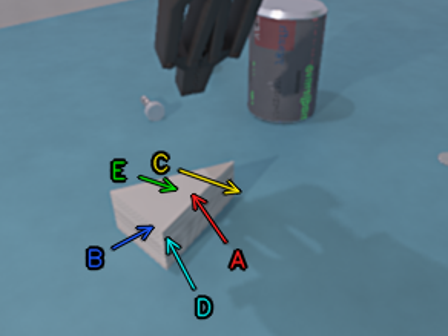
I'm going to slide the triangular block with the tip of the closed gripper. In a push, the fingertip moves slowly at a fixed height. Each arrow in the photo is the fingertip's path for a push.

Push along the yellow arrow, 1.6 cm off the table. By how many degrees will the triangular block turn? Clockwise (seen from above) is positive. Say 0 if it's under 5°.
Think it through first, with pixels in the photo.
The push goes from (180, 170) to (238, 191).
In the photo, it goes mostly right.
The center of mass is at (173, 211).
The push's line passes above the center of mass.
Pushing right, above the center of mass, turns it clockwise.
Answer: 40
